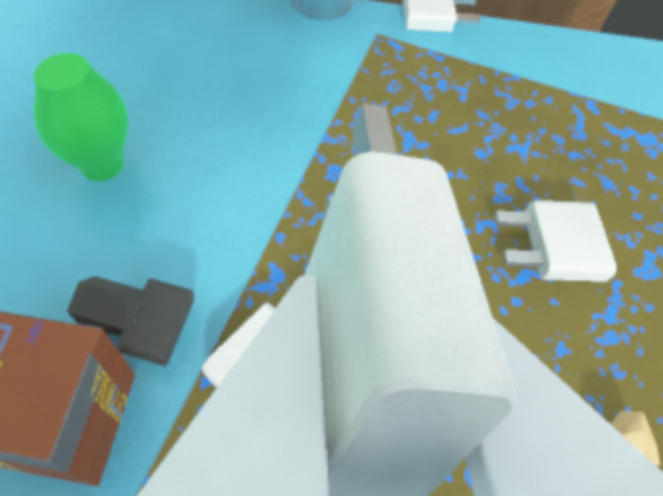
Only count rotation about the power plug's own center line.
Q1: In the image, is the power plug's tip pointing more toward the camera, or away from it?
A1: Away
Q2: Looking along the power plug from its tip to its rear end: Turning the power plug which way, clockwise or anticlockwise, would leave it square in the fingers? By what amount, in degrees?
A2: Clockwise, 12°
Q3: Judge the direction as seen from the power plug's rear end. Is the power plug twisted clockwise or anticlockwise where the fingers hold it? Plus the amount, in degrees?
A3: Clockwise, 12°
